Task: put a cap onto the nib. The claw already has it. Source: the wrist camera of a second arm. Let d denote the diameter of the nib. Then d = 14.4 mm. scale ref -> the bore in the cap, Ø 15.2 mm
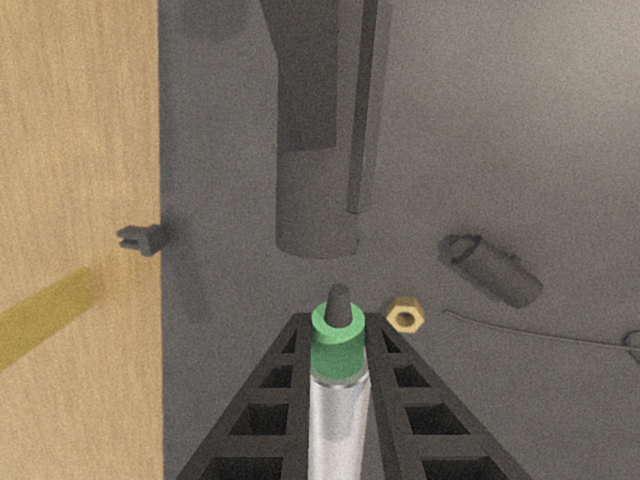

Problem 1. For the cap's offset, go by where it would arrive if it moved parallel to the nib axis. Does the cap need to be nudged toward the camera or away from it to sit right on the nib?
Toward it
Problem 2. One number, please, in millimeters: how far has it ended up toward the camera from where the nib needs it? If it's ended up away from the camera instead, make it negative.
-2.9 mm
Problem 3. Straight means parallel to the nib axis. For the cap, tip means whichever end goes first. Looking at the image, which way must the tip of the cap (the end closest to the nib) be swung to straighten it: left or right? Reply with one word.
right
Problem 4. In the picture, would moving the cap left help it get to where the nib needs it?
No
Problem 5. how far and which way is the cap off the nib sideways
5.4 mm left
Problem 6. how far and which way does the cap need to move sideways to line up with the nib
5.4 mm right
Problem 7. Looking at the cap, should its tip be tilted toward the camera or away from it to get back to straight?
away
